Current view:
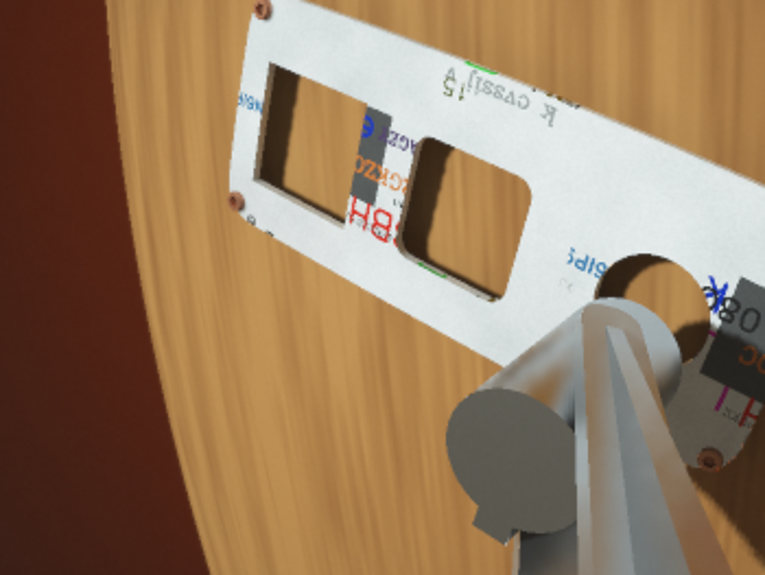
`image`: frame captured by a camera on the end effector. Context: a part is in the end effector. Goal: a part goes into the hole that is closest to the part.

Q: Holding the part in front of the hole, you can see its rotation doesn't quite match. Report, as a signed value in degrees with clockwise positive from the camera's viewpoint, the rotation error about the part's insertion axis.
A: +2 degrees
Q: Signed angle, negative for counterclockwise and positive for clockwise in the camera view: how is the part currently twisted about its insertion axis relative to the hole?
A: 2°
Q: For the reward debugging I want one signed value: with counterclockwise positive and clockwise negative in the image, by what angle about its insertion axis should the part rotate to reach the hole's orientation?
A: 2°
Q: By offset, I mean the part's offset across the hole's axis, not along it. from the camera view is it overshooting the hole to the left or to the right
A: to the right
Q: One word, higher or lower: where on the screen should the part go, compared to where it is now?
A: higher
